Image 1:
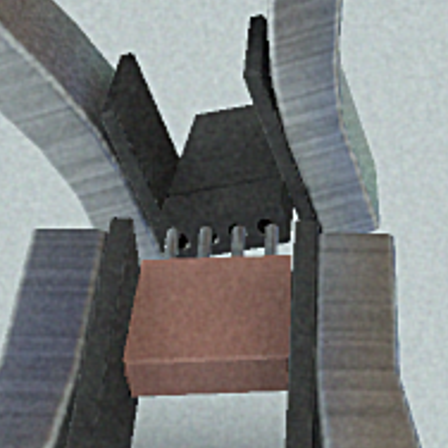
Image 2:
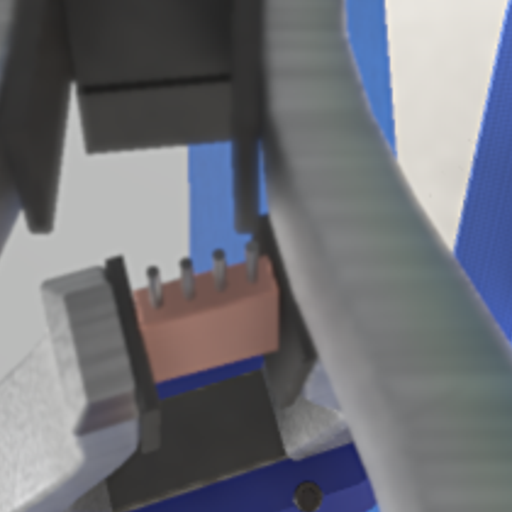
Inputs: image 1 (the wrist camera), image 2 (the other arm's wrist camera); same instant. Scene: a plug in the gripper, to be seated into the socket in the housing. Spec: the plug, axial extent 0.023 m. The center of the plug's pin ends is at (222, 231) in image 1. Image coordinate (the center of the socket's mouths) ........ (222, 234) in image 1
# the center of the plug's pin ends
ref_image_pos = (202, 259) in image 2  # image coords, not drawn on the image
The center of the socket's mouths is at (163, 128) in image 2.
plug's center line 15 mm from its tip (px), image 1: (214, 320)
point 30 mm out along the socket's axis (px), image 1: (190, 369)
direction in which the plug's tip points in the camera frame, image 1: [-0.02, -0.55, 0.83]
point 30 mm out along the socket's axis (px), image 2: (181, 303)
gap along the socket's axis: 13 mm
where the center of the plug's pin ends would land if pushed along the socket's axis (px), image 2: (195, 175)
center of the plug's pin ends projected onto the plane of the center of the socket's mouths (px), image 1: (234, 182)
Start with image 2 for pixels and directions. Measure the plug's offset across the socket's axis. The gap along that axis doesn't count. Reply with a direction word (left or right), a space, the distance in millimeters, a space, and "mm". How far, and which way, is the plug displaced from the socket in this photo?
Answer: right 3 mm
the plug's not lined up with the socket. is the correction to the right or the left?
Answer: to the left
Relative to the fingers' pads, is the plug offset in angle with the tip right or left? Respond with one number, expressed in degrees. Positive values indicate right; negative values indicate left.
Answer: -1
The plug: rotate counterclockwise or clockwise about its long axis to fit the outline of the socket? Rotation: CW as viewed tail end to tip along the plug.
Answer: counterclockwise
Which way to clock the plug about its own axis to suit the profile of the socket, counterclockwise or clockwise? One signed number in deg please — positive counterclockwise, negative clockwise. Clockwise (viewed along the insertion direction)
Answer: 9
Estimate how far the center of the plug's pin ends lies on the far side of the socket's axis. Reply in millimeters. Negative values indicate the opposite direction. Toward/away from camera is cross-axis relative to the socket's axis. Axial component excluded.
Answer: -6
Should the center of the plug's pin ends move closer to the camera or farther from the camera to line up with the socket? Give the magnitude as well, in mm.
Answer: 6 mm farther
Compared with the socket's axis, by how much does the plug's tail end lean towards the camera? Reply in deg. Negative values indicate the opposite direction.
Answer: -10
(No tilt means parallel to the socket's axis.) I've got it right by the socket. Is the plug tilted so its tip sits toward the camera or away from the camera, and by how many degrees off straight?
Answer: Tip toward the camera, 10°
